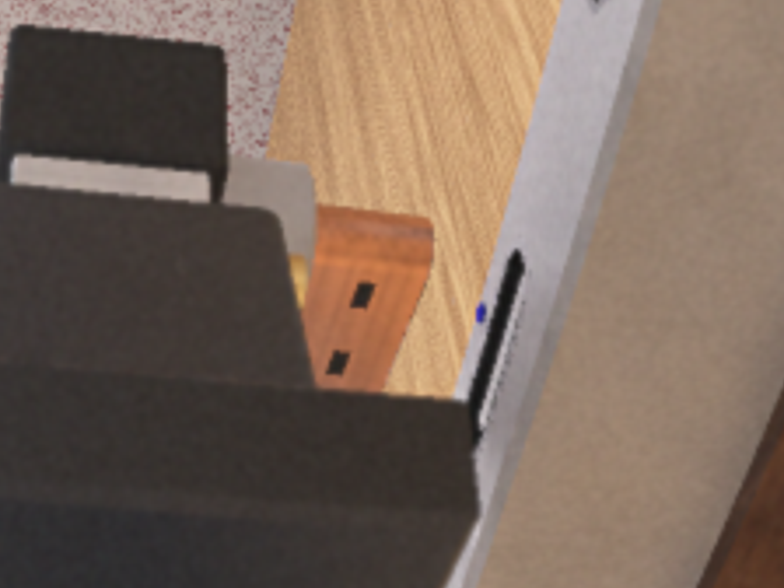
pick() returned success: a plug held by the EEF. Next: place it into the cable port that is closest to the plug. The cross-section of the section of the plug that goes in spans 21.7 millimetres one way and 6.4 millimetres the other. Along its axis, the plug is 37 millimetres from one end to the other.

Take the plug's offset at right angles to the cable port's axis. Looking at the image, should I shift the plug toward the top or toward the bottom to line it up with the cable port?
Shift it toward the bottom of the image.

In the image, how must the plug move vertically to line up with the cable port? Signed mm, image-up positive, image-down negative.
-3.4 mm

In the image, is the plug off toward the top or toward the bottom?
Top
